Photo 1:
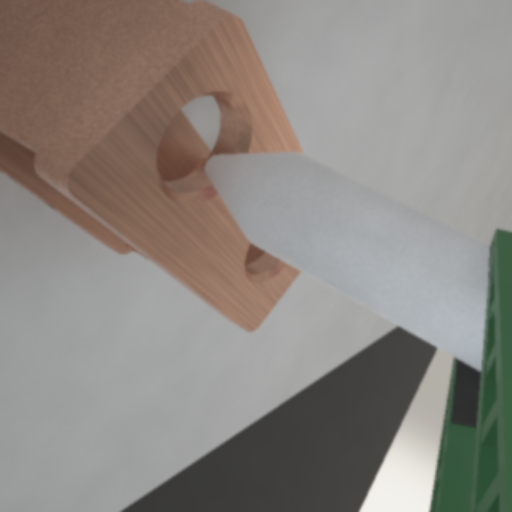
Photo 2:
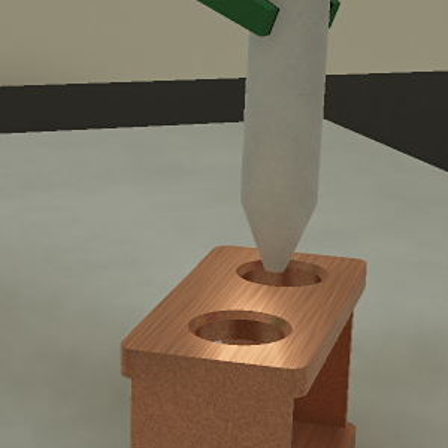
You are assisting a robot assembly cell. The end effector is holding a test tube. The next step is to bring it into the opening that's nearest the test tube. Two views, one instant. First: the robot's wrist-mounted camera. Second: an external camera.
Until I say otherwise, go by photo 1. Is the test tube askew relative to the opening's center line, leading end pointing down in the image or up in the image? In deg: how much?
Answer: 2° down
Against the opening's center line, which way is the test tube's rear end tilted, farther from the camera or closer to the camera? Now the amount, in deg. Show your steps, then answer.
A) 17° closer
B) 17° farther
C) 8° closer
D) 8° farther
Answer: Leading end at (215, 166)
50 mm back along its center line: (389, 256)
If it were straight, that would be at (397, 268)
The difference has a component of 10.3 px closer to the camera
At about 1.43 px/mm, that's 10.3 / 1.43 = 7.2 mm
Its rear end leans asin(7.2 / 50) = 8° that way, so its leading end points farther from the camera
Answer: C
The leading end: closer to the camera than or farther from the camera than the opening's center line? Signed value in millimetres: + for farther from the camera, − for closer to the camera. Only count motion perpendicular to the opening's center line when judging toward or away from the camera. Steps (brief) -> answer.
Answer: Photo 1: leading end at (215, 166), opening at (208, 149)
Photo 2: leading end at (274, 270), opening at (282, 272)
Let g be the gap along the axis, d the offset away from photo 1's camera, and s the offset downward in photo 1
s ≈ 2.6 mm
In photo 1 it looks 3.0 mm out along the axis: 0.8 g + 0.6 d - 0.01 s = 3.0
In photo 2 it looks 0.4 mm out along the axis: 0.95 g - 0.3 d - 0.03 s = 0.4
Solving: g = 1.5 mm, d = 3.1 mm
Answer: 3.1
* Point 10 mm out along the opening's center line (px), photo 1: (243, 169)
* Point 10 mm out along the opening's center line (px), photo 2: (283, 240)
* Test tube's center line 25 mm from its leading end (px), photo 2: (279, 186)
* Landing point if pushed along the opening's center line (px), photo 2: (274, 275)
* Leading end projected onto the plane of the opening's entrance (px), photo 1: (210, 163)
